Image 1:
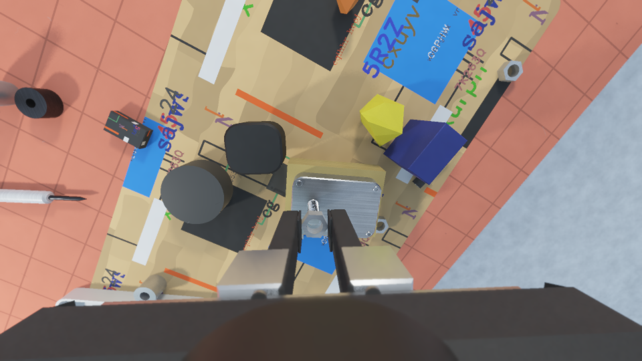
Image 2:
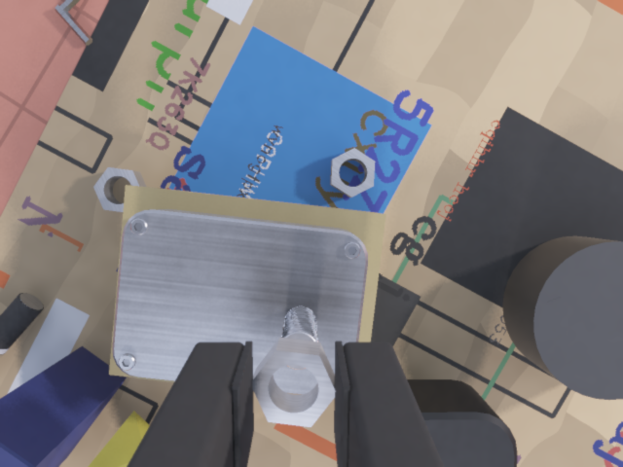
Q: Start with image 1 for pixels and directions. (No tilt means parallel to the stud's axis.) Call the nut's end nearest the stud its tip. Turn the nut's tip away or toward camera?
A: toward
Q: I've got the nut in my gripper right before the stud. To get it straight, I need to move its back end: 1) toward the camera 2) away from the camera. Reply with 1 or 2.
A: 2
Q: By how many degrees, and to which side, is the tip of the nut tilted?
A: 3° to the left
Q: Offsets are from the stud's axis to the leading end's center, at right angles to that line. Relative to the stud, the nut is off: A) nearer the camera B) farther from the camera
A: A
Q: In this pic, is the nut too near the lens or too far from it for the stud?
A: Too near
